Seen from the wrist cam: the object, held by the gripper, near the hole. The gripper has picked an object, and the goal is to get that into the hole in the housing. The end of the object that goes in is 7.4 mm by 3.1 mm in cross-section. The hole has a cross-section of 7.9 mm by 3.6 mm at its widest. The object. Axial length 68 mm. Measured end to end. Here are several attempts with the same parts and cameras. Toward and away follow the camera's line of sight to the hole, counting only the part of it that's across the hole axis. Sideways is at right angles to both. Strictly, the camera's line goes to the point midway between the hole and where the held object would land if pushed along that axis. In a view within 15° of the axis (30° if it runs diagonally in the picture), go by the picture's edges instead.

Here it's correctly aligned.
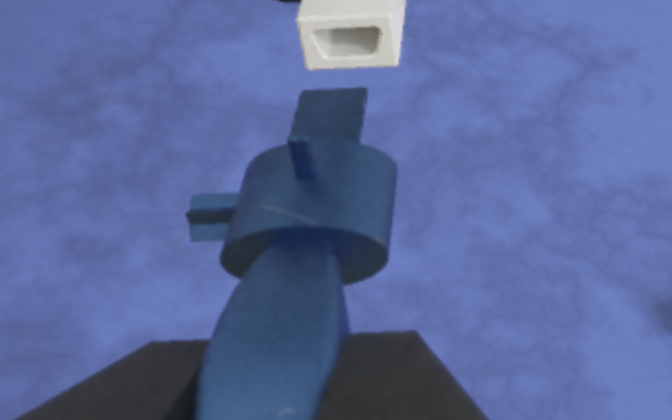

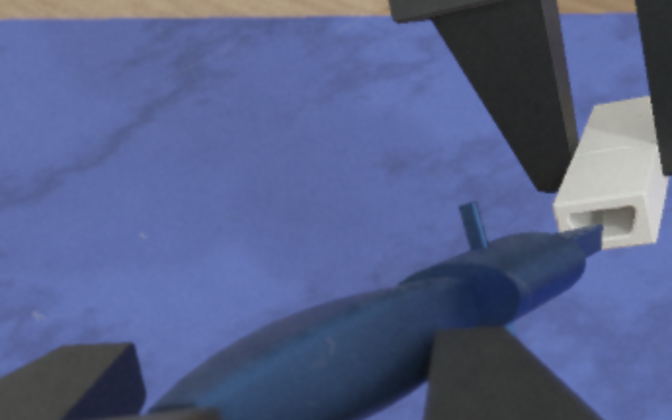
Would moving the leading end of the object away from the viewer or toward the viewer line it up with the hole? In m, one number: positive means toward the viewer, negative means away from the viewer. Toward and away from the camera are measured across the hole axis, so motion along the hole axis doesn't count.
0.0000

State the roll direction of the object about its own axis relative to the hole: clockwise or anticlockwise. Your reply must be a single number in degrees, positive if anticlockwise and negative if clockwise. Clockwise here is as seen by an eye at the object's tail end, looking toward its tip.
8.0

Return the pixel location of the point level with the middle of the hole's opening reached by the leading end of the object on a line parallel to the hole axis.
(585, 219)

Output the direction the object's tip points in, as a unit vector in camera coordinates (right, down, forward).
[0.51, -0.27, 0.82]

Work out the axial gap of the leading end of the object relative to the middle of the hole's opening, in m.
0.0056 m

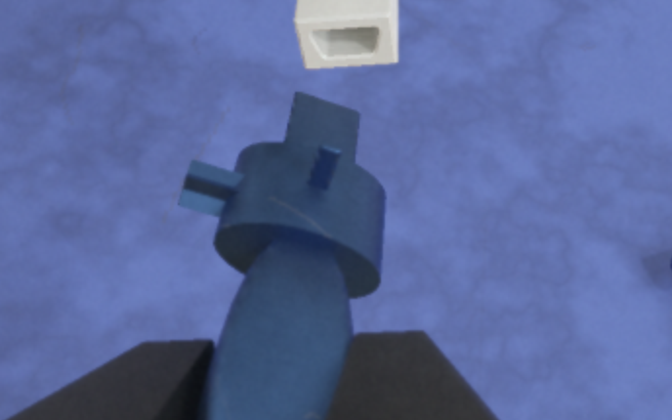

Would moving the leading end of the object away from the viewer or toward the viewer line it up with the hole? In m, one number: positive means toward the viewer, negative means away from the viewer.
0.0011

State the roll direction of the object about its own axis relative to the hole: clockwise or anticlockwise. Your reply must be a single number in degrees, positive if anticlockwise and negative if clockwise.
-25.5

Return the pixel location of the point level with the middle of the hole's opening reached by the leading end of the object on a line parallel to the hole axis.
(330, 49)

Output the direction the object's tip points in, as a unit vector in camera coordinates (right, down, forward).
[-0.05, -0.66, 0.75]

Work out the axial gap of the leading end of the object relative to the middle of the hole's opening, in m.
0.0119 m

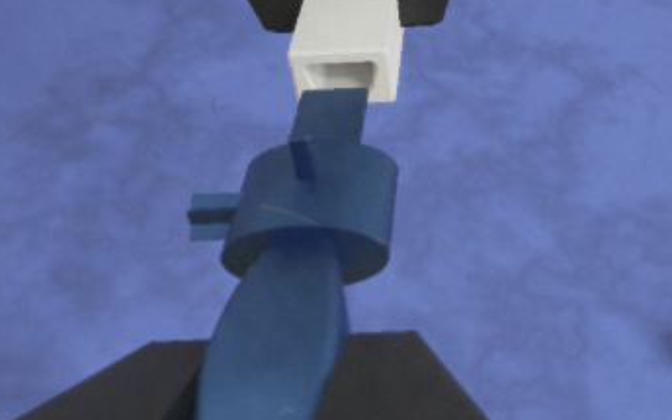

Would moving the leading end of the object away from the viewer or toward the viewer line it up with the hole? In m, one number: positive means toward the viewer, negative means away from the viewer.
-0.0001

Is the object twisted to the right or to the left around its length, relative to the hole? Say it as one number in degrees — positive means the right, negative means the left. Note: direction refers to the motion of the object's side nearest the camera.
0.0

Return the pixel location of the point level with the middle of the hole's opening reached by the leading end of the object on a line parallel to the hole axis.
(341, 78)

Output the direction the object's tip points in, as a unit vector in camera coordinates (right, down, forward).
[-0.01, -0.69, 0.73]

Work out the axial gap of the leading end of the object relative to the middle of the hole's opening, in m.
0.0048 m

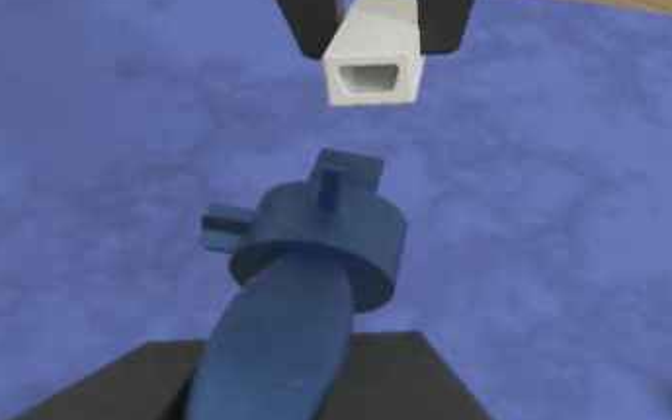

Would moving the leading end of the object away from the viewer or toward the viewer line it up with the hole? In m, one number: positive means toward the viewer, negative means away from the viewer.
0.0036

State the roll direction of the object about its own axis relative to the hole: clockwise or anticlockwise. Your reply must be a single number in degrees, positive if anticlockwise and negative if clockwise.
-12.9

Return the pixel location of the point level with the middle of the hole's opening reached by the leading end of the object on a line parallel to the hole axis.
(372, 109)

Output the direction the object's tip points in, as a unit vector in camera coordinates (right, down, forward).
[0.01, -0.52, 0.86]

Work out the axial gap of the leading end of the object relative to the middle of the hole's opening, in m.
0.0189 m

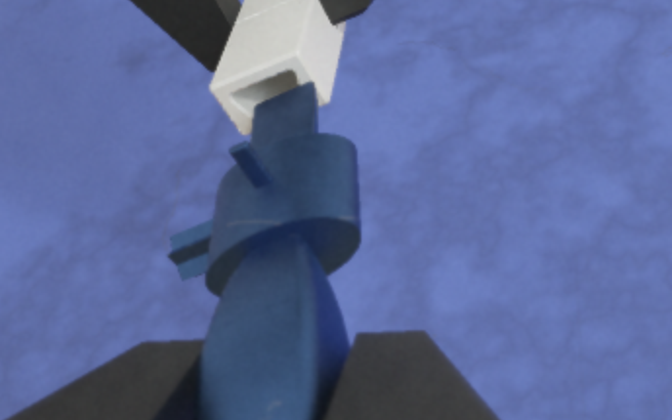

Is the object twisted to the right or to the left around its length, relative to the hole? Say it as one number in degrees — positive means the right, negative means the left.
1.1

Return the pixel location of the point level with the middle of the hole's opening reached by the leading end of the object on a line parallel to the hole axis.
(290, 99)

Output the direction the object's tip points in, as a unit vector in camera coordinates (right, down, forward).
[-0.13, -0.68, 0.72]

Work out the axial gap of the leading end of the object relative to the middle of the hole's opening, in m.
0.0007 m

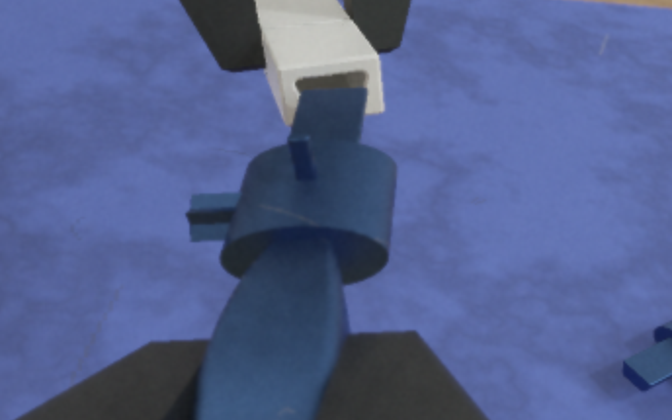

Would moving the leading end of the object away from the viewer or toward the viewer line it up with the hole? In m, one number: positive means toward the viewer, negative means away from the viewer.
0.0001

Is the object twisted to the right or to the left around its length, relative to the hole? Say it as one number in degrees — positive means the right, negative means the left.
-2.7

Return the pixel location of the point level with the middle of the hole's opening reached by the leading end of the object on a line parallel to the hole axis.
(332, 92)

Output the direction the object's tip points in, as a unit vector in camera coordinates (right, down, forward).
[-0.02, -0.69, 0.73]

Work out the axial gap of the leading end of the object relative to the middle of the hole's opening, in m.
0.0025 m

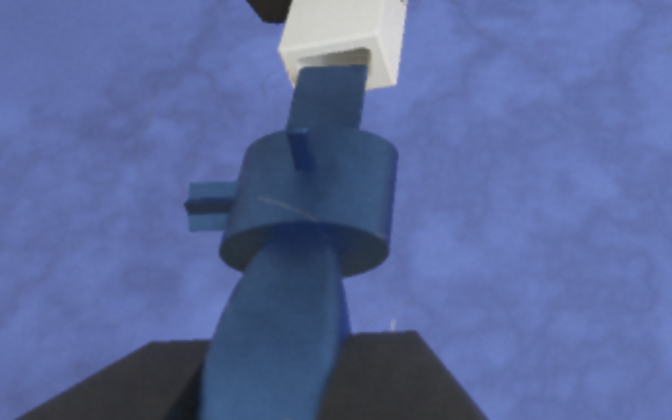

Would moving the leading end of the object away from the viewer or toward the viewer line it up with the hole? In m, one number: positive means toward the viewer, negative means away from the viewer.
0.0001

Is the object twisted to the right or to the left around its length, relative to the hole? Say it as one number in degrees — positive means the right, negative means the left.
9.3

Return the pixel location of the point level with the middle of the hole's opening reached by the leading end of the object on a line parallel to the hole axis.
(337, 69)

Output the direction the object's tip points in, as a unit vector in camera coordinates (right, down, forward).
[-0.01, -0.74, 0.67]

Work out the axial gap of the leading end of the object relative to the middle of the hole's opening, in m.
0.0014 m
